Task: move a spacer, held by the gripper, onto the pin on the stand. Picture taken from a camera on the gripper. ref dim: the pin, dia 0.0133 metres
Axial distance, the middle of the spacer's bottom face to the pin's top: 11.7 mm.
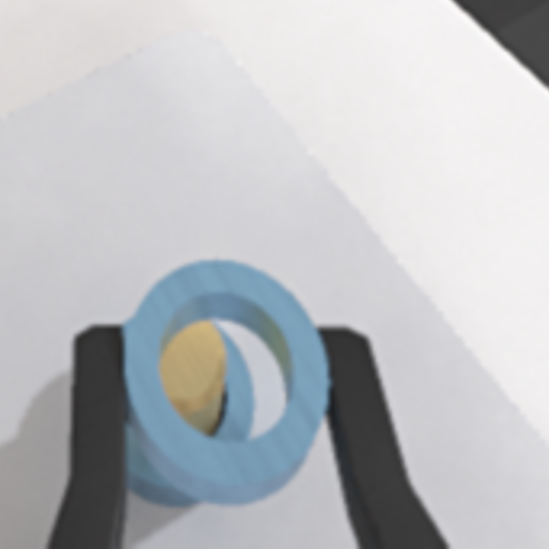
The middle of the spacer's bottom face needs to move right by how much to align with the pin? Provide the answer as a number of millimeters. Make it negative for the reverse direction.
-5.9
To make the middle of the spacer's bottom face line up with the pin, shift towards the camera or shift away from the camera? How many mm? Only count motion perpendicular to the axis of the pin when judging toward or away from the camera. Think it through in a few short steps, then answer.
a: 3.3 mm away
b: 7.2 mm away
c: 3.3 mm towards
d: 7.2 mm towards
Leading end at (220, 388), pin at (177, 353)
Gap along the axis ≈ 11.7 mm
Pushed straight on, it lands at (213, 425)
Its miss has a component of 61.1 px towards the camera
Scale that way ≈ 8.5 px/mm
Offset = 61.1 / 8.5 = 7.2 mm
So: b
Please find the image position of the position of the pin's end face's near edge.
(170, 398)
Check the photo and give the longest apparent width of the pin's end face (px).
92 px
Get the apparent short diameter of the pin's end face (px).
82 px
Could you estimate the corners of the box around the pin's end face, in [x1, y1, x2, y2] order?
[135, 309, 219, 399]
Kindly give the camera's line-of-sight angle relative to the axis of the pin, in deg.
21 degrees
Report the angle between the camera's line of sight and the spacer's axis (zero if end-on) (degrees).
18 degrees
